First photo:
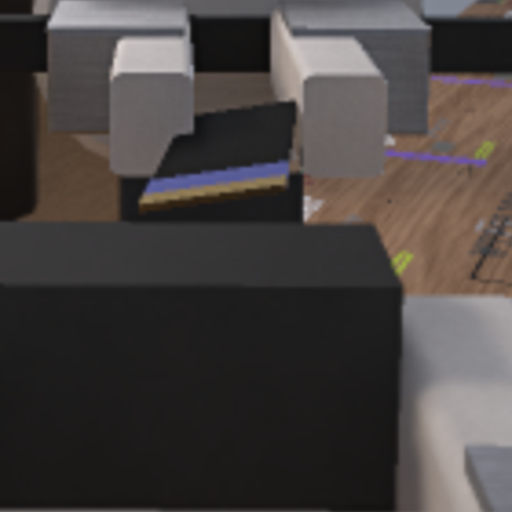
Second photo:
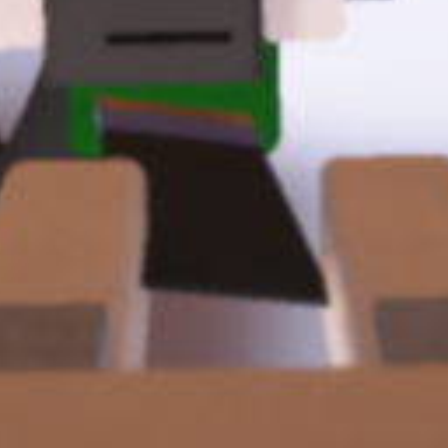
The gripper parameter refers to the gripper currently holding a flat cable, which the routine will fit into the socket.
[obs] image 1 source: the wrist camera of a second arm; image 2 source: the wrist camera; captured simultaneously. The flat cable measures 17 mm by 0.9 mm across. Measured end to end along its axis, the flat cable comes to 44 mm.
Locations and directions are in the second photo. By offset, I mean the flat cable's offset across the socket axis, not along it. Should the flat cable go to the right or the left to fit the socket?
It should go to the left.
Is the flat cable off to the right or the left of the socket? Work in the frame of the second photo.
It's off to the right.
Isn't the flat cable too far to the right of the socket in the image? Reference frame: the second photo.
Yes
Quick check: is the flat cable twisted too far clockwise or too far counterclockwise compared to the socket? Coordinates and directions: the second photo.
clockwise
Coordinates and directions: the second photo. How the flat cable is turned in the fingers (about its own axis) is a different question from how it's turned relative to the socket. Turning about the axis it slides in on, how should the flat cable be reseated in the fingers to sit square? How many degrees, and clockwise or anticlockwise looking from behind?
11 degrees anticlockwise
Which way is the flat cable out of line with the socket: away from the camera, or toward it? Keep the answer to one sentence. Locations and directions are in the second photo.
It is out of line toward the camera.
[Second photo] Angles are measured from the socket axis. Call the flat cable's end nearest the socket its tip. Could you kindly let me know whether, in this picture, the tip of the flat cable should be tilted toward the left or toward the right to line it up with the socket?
The tip should be tilted toward the right.
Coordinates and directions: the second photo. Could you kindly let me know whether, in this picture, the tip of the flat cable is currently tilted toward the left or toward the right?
The tip is tilted toward the left.
